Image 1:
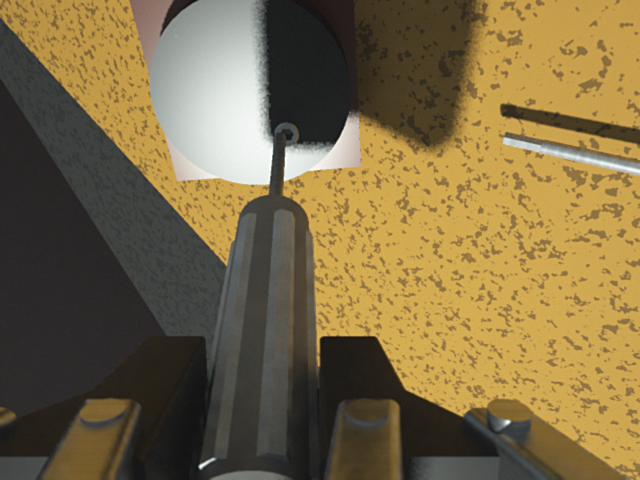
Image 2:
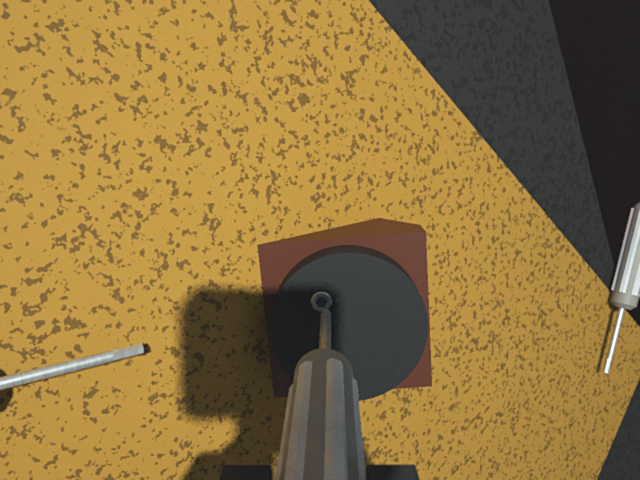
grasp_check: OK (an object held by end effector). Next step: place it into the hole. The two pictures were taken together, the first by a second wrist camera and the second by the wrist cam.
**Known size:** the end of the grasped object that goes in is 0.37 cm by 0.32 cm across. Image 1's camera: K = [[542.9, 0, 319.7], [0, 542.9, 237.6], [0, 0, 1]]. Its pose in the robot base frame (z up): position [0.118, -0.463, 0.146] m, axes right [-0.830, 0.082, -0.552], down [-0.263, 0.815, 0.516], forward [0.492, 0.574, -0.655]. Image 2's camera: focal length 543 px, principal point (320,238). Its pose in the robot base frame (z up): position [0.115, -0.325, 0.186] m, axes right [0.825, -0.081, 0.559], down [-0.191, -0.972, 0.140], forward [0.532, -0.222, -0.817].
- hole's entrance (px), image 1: (286,134)
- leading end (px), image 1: (280,137)
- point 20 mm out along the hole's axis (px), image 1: (284,164)
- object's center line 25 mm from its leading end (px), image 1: (277,177)
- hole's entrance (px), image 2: (321,302)
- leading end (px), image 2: (325,313)
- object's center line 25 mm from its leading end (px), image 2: (325,341)
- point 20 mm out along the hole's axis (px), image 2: (321,322)
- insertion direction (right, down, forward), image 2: [0.01, -0.22, 0.97]
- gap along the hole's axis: 0.0062 m
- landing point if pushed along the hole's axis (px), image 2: (325,307)
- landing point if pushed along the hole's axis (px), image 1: (281,128)

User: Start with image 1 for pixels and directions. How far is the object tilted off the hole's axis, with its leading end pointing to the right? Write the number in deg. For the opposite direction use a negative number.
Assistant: -0.9

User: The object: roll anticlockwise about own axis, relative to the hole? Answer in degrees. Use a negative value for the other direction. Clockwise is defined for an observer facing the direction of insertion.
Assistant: -4.7

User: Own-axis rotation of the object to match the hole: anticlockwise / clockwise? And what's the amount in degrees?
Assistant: anticlockwise, 4.7°

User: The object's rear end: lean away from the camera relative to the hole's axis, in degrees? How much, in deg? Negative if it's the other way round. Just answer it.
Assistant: -0.2

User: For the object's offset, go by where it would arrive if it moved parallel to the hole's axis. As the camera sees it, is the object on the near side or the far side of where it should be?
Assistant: the near side

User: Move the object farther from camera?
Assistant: Yes

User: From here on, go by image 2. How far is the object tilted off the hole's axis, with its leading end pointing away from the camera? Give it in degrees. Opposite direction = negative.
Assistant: -0.1

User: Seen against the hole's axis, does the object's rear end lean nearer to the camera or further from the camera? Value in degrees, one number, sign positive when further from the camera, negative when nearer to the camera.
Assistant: 0.1
